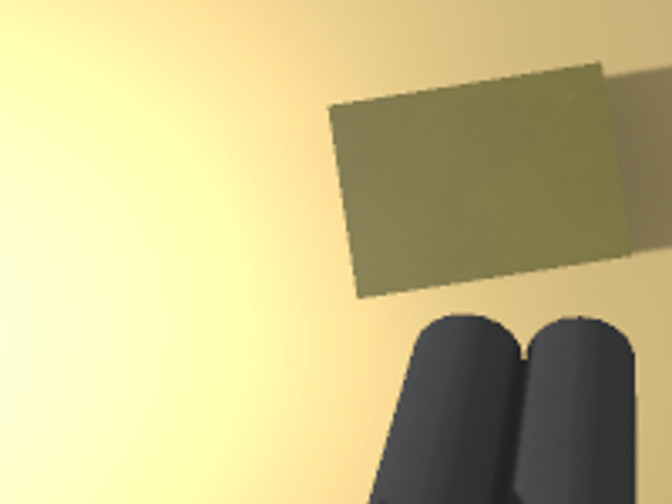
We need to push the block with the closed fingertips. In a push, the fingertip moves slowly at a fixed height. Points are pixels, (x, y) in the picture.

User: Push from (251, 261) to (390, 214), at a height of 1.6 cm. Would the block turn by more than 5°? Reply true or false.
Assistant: false
